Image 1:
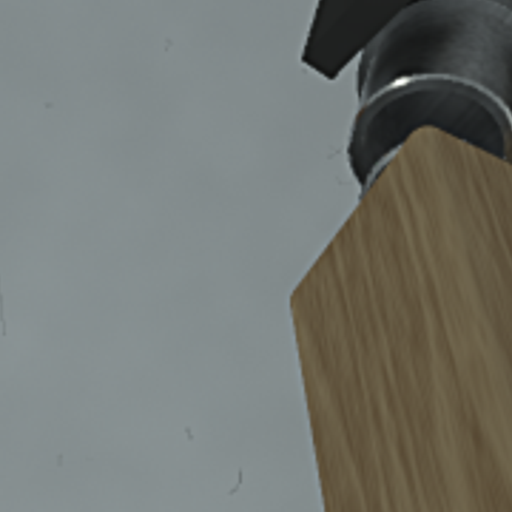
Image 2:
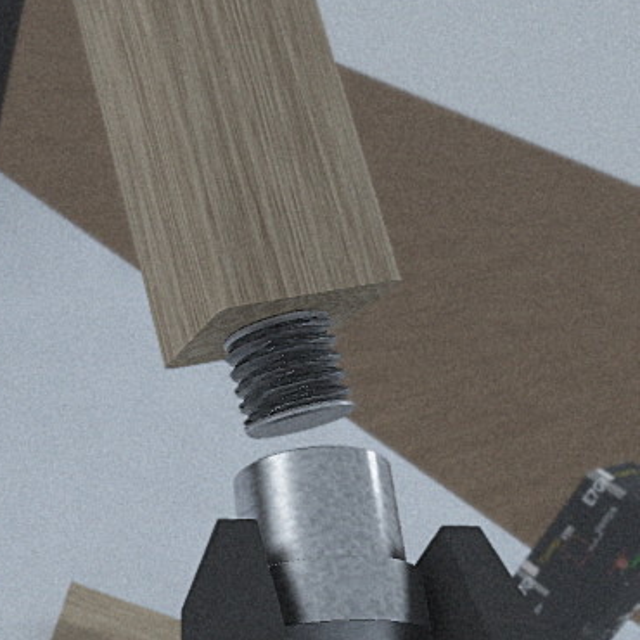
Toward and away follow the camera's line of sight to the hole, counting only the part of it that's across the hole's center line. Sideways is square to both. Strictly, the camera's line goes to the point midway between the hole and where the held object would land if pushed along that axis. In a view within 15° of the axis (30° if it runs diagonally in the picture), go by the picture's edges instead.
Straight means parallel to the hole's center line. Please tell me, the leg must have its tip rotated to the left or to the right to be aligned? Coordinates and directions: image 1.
To the right.

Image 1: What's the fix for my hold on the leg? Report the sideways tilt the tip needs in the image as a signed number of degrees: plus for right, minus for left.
16°

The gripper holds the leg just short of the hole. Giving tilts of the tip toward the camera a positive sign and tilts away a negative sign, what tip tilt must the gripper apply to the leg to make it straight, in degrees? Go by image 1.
+4°

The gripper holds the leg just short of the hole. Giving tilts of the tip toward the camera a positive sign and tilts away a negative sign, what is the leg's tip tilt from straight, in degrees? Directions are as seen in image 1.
-4°

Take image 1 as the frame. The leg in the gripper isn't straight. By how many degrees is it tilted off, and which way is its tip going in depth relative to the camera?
4°, tip away from the camera
